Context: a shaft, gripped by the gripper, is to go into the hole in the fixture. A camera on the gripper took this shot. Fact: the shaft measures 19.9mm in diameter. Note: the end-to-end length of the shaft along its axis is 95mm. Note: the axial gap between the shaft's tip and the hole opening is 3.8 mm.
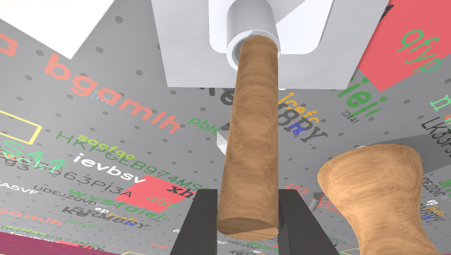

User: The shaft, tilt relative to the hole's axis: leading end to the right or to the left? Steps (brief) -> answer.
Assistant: Leading end at [258, 52]
50 mm back along its center line: [254, 123]
If it were straight, that would be at [268, 124]
The difference has a component of 13.9 px to the left
At about 2.41 px/mm, that's 13.9 / 2.41 = 5.8 mm
Its rear end leans asin(5.8 / 50) = 7° that way, so its leading end points to the right
=> right

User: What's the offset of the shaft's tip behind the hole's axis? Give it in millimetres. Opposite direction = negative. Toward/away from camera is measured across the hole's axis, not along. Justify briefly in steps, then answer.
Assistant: Leading end at [258, 52], hole at [253, 54]
Gap along the axis ≈ 3.8 mm
Pushed straight in, it lands at [258, 48]
Its miss has a component of 5.2 px toward the viewer
Scale that way ≈ 1.53 px/mm
Offset = 5.2 / 1.53 = 3.4 mm
=> -3.4

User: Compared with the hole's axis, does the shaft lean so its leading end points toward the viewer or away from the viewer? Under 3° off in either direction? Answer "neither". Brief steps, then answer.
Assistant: If it were straight, the shaft would be seen about 36° from end-on
It's seen about 35° from end-on
Its rear end leans 36 - 35 = 1° toward the viewer, so its leading end points away from the viewer
=> neither

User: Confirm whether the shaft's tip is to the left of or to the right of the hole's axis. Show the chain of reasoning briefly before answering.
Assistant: Leading end at [258, 52], hole at [253, 54]
Gap along the axis ≈ 3.8 mm
Pushed straight in, it lands at [258, 48]
Its miss has a component of 5.5 px to the right
Scale that way ≈ 1.85 px/mm
Offset = 5.5 / 1.85 = 3.0 mm
=> right
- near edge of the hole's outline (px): [251, 37]
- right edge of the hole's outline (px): [272, 51]
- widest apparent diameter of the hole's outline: 38 px
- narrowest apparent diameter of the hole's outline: 31 px
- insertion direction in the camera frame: [0.00, -0.78, 0.62]
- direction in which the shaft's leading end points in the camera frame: [0.12, -0.77, 0.63]
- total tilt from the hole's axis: 7°
